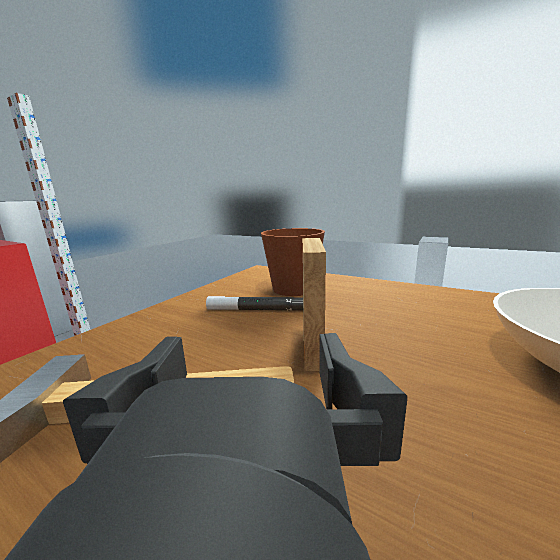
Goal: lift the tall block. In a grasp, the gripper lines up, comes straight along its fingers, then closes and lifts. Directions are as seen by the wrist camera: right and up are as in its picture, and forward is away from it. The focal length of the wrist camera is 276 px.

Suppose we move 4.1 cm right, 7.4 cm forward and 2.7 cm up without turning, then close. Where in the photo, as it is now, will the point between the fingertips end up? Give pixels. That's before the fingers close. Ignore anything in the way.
(317, 290)

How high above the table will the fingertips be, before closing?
6.7 cm

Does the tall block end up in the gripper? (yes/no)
yes
